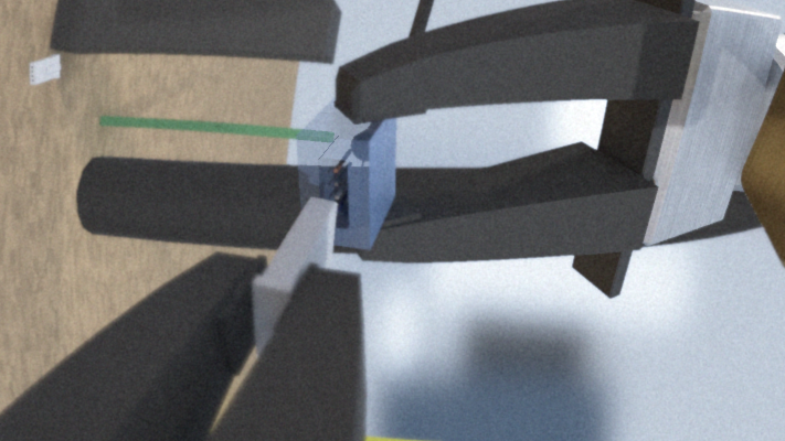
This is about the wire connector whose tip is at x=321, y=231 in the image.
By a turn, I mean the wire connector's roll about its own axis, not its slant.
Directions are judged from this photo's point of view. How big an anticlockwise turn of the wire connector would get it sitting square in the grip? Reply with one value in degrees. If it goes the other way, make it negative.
6

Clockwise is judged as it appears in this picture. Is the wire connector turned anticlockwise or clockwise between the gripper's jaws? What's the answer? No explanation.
Clockwise

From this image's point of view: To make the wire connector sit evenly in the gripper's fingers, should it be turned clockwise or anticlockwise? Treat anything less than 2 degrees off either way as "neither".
Anticlockwise

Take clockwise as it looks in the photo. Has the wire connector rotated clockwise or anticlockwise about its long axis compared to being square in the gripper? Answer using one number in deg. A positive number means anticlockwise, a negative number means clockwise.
-6
